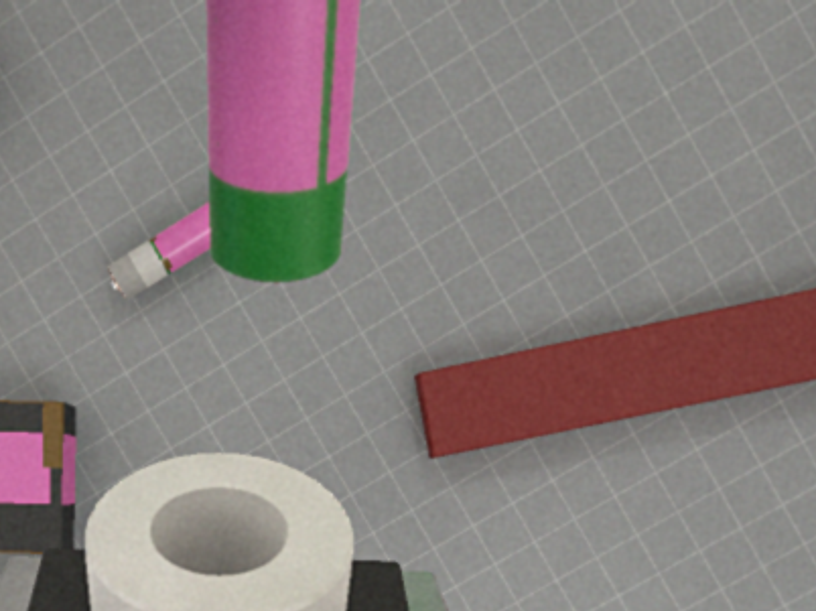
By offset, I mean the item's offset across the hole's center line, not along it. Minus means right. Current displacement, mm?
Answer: -4.1 mm
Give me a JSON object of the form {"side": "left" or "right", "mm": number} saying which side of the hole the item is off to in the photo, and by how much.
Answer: {"side": "right", "mm": 4.1}
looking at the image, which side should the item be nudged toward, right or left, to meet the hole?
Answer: left
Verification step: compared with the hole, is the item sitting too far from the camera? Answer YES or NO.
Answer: YES
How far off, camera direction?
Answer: 4.6 mm too far from the camera.
